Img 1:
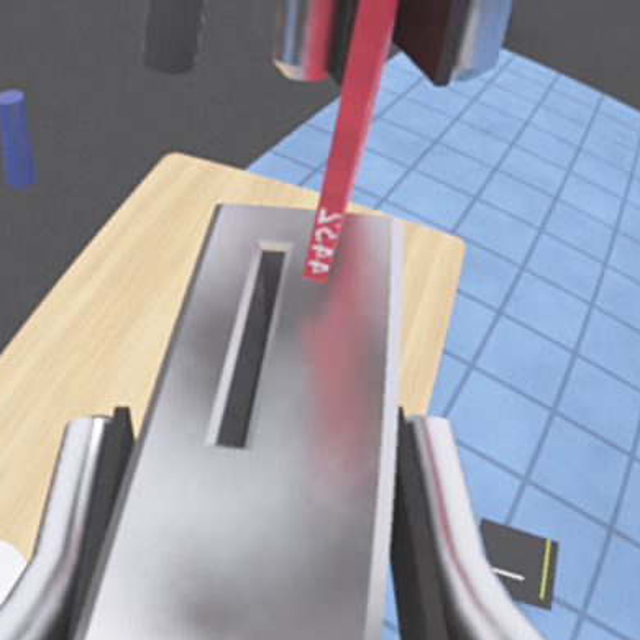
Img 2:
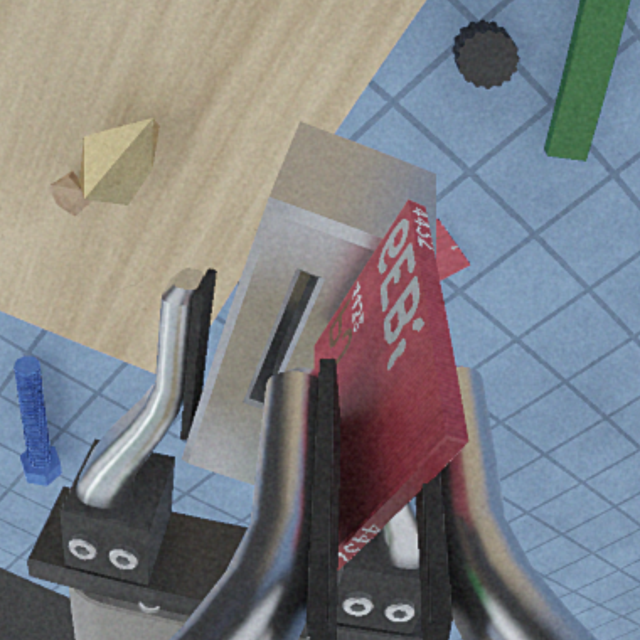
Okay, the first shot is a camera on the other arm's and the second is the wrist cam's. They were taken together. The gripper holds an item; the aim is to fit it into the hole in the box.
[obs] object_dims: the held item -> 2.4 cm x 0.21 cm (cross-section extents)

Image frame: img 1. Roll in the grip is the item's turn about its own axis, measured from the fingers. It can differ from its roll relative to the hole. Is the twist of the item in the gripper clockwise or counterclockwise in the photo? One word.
clockwise
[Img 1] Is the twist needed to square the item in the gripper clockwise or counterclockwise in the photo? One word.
counterclockwise
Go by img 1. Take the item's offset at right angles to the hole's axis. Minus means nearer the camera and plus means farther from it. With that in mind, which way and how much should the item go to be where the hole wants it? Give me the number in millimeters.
-15.7 mm
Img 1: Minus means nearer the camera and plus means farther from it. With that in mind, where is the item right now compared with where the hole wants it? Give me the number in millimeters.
+15.7 mm
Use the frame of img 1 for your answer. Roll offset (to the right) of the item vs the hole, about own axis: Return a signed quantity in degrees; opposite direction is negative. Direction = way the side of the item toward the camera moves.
-6
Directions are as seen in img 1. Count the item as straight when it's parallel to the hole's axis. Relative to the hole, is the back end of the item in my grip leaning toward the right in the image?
Yes
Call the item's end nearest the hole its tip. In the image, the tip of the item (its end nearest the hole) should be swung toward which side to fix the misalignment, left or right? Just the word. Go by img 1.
right
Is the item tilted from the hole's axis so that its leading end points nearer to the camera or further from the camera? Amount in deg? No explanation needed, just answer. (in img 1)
Further, 2°
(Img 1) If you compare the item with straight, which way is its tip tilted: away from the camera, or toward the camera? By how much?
Away from the camera, 2 degrees
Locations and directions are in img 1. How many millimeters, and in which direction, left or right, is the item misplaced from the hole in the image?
7.7 mm, right
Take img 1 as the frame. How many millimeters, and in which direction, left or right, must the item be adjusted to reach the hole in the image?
7.7 mm, left
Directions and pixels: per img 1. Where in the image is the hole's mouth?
(254, 330)
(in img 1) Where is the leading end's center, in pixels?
(336, 206)
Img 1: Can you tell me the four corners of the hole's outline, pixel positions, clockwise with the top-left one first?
(262, 244), (285, 246), (244, 443), (214, 439)
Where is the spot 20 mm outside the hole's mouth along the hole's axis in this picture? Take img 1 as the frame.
(244, 134)
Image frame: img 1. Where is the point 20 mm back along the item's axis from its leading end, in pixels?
(377, 30)
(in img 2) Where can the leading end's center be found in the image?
(365, 280)
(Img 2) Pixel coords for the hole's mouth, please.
(280, 346)
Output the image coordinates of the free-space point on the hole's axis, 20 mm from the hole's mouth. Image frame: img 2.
(249, 461)
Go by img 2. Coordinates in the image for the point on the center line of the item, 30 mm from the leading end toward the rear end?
(379, 499)
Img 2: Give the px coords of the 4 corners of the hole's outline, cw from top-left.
(299, 274), (318, 280), (263, 406), (248, 401)
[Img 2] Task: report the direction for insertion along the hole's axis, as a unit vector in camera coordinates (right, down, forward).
[0.13, -0.66, 0.74]
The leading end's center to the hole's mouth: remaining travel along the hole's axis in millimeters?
2.5 mm
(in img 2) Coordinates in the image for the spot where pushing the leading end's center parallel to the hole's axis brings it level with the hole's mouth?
(367, 267)
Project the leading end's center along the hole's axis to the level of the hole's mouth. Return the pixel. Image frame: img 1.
(335, 225)
